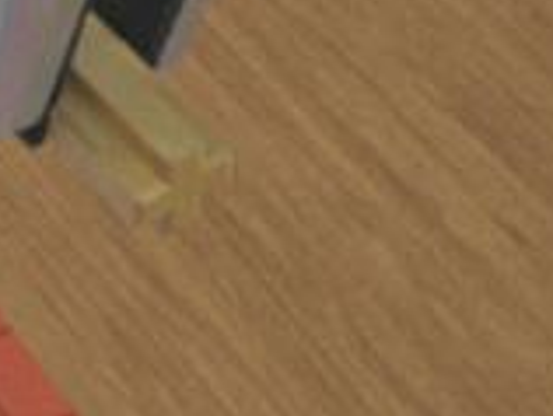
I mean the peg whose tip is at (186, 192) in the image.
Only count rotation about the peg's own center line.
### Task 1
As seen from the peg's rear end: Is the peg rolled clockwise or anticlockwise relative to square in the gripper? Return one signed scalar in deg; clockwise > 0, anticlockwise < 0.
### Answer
16
